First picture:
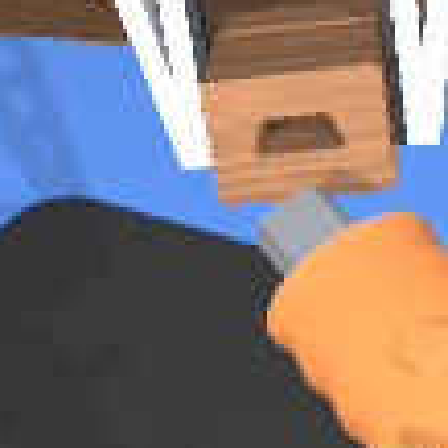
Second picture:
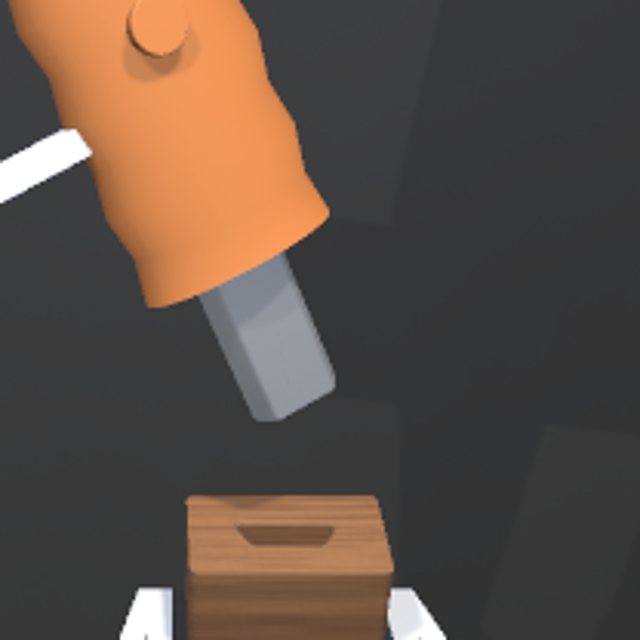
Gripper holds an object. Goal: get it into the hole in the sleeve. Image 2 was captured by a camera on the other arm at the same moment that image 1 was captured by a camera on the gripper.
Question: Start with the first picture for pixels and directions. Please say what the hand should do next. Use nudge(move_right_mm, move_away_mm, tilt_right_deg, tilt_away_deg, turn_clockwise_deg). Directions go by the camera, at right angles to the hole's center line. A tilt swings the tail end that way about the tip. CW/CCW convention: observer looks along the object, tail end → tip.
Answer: nudge(-0.1, -3.4, -27, -3, 19)
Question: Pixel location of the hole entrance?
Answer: (298, 136)
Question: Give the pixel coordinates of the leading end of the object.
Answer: (289, 211)
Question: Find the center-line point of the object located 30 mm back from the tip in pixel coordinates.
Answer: (421, 360)
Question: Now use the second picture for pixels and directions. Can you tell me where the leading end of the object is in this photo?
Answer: (300, 401)
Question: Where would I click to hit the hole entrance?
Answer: (287, 532)
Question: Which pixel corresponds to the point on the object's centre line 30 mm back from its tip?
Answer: (167, 97)
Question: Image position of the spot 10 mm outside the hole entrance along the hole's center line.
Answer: (293, 445)
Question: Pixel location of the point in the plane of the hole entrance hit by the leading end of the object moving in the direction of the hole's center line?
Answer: (292, 514)
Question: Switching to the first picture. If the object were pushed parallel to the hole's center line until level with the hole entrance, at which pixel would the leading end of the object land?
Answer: (295, 166)
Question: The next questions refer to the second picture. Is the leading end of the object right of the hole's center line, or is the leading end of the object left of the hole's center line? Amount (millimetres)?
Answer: right, 0.4 mm
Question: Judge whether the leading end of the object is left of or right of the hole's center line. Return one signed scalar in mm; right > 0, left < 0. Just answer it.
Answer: 0.4
